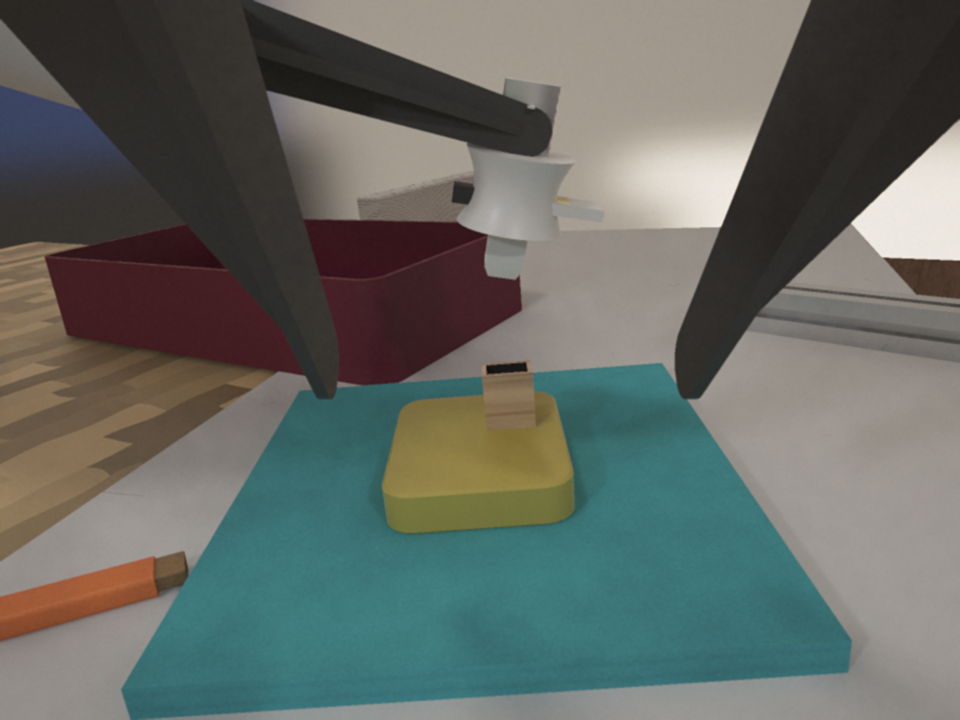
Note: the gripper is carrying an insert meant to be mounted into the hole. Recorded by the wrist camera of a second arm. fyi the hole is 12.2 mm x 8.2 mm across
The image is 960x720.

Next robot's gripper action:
Swing the insert's back end 13° left and 5° to the far side, pivoting on its tip. Shift the insert 3 mm to the near side. Then slide it straight in.
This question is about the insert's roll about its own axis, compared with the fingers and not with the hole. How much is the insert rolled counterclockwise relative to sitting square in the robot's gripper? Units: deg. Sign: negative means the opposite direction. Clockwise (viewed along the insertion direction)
0
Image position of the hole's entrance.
[506, 368]
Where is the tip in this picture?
[501, 275]
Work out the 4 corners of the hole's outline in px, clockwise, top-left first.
[486, 365], [526, 361], [528, 371], [486, 374]
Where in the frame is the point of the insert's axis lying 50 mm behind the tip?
[531, 91]
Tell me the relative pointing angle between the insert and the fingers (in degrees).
81°
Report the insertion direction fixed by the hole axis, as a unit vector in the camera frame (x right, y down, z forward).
[0.08, 0.94, 0.34]
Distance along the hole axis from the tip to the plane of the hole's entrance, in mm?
28 mm
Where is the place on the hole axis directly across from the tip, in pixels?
[500, 277]
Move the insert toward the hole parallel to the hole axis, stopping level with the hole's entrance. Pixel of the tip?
[508, 365]
